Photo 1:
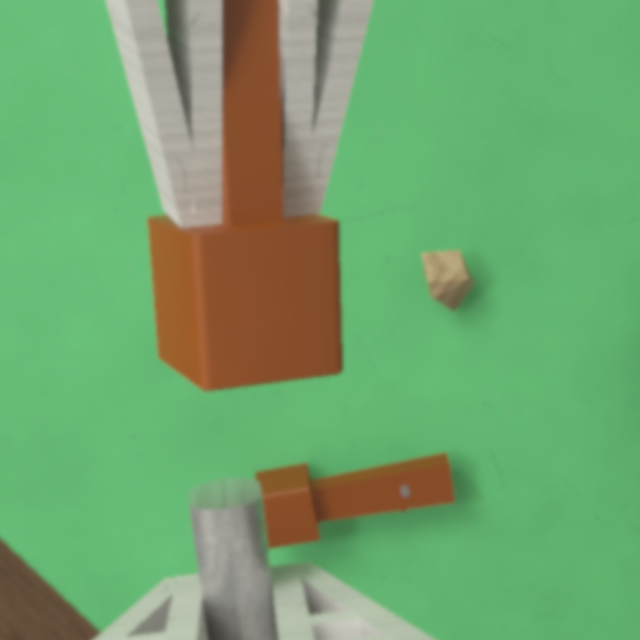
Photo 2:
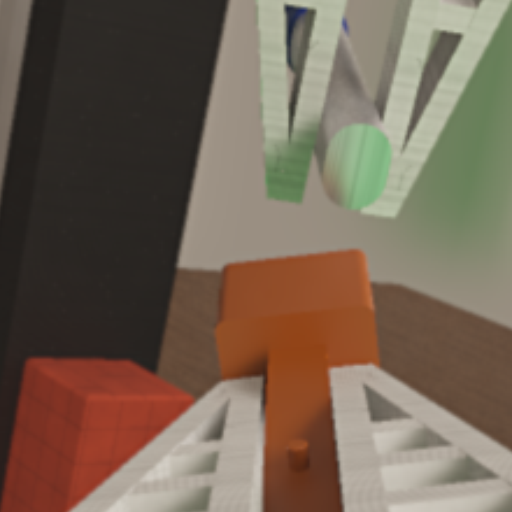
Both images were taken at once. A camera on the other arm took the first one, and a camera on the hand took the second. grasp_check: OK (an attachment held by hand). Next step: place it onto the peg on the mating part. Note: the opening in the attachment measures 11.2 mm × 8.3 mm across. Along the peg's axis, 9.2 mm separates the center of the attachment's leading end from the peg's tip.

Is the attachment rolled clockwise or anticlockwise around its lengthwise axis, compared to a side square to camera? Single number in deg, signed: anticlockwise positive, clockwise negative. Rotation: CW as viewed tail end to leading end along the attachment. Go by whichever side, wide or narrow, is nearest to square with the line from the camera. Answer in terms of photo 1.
18
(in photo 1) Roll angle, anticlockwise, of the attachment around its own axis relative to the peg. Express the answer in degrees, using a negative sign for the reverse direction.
17
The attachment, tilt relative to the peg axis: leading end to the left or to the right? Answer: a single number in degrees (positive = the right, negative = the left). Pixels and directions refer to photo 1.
-4
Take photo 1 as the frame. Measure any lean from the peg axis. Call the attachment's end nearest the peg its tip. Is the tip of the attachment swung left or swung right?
It's swung left.
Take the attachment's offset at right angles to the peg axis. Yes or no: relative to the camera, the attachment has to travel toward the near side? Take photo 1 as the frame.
Yes
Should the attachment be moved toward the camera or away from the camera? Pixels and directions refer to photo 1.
toward the camera
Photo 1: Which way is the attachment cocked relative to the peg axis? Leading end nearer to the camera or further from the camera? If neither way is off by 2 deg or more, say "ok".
ok
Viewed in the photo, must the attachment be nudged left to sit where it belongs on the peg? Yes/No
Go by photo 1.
Yes
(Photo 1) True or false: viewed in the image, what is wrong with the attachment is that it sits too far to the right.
True
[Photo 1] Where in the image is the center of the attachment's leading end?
(247,366)
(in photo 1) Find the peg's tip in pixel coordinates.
(224,493)
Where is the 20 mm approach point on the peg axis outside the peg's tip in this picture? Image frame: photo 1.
(200,302)
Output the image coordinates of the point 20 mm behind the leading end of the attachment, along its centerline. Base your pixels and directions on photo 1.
(238,185)
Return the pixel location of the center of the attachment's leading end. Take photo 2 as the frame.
(302,332)
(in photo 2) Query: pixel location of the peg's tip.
(356,167)
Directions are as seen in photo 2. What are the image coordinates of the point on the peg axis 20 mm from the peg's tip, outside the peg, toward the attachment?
(377,229)
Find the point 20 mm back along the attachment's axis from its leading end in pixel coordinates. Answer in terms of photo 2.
(304,411)
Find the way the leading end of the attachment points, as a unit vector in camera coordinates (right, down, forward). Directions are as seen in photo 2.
[-0.01, -0.45, 0.89]
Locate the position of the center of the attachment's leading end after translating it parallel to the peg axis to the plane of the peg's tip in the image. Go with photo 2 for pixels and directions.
(296,300)
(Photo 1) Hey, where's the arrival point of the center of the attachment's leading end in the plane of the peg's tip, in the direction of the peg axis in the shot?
(256,443)
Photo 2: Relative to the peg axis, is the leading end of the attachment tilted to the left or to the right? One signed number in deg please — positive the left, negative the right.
-3
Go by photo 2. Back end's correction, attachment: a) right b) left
a
